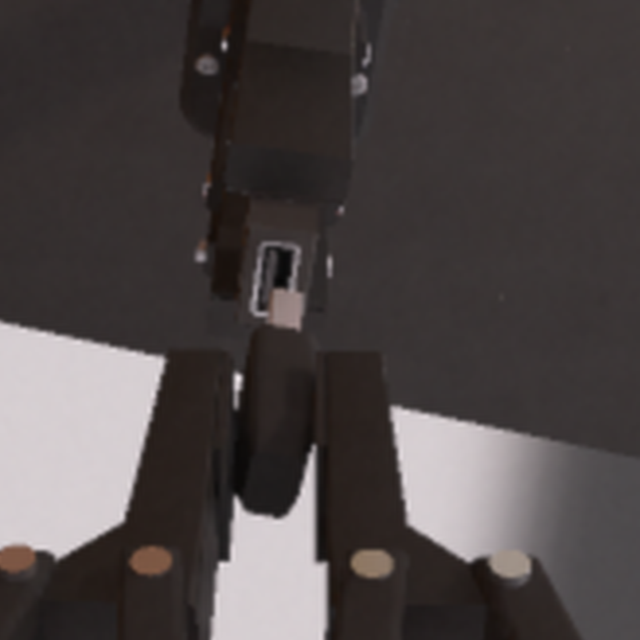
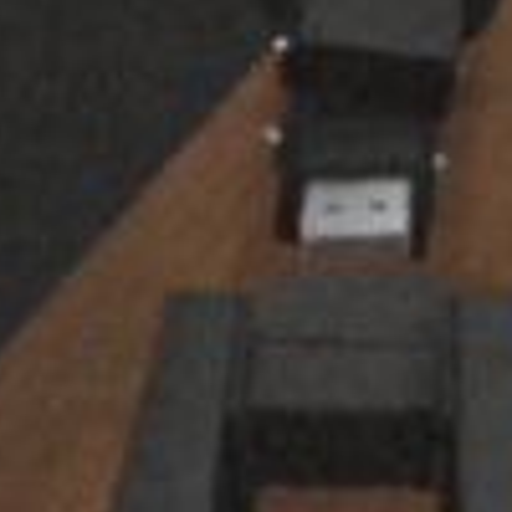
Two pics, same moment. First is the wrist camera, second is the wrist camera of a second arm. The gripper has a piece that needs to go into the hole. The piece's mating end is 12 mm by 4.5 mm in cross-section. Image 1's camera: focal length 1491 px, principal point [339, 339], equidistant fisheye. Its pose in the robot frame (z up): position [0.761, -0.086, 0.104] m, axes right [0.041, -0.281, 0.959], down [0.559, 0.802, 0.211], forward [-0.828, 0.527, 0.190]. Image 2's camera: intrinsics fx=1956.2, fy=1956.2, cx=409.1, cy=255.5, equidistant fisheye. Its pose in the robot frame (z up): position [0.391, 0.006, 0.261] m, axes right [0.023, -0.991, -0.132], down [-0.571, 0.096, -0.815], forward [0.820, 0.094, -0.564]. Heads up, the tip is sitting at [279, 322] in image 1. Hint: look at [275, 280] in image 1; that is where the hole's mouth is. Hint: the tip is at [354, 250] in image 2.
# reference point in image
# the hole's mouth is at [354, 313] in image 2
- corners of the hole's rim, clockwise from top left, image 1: [264, 244], [296, 248], [285, 315], [254, 311]
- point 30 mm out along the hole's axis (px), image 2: [366, 174]
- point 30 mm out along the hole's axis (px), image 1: [268, 391]
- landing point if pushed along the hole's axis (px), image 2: [349, 305]
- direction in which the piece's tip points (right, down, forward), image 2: [-0.03, 0.54, -0.84]

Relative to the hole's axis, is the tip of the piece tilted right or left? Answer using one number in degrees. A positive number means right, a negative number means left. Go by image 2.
0

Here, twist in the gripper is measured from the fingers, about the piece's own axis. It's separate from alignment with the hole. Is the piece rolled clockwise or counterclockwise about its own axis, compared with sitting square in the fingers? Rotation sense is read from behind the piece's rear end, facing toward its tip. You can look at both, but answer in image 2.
clockwise
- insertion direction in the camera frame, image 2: [-0.03, 0.54, -0.84]
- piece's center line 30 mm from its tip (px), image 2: [366, 123]
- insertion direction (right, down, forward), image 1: [-0.01, -0.55, 0.83]
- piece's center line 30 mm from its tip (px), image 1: [273, 443]

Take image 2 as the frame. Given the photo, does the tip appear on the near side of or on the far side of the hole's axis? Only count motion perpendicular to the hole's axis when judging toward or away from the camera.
near side

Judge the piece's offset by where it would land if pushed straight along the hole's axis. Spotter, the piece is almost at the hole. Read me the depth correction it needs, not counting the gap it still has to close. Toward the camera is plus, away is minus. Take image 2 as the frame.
-1 mm
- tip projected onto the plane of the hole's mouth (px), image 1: [281, 284]
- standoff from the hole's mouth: 11 mm

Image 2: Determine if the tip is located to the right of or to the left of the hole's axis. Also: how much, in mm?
left, 1 mm
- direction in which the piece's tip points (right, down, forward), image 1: [0.00, -0.55, 0.84]

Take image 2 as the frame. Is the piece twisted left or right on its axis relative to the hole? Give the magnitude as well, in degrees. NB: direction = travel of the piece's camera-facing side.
left, 4 degrees
